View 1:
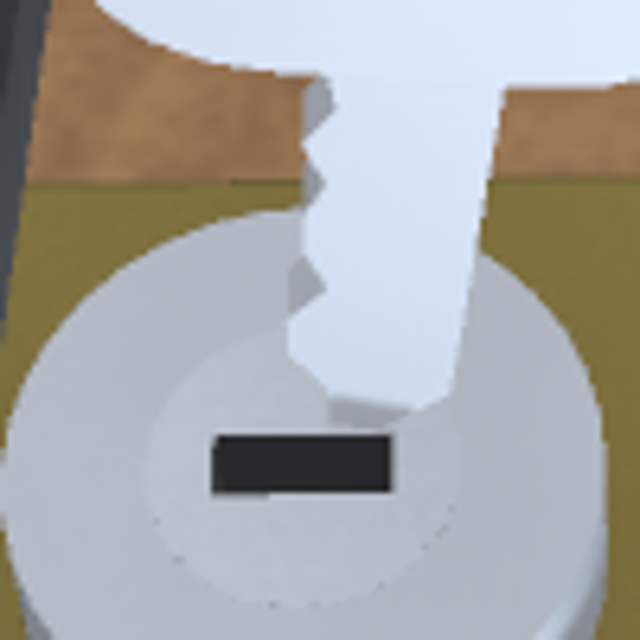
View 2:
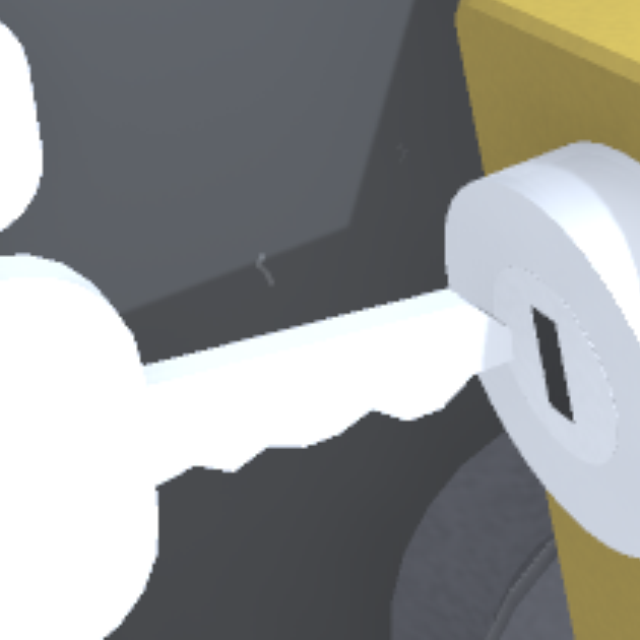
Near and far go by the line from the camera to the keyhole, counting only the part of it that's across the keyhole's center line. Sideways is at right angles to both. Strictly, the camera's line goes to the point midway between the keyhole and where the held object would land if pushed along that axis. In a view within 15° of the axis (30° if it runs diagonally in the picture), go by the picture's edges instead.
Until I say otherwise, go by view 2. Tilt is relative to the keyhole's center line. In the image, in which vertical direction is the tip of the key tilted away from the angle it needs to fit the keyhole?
Down
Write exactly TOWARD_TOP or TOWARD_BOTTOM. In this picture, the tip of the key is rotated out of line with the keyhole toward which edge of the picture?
TOWARD_BOTTOM
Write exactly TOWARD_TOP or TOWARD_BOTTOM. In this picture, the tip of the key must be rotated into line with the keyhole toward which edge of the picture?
TOWARD_TOP
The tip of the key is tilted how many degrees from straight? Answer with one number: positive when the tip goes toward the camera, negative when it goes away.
-4°
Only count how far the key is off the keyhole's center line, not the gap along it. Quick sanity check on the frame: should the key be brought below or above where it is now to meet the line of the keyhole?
Below
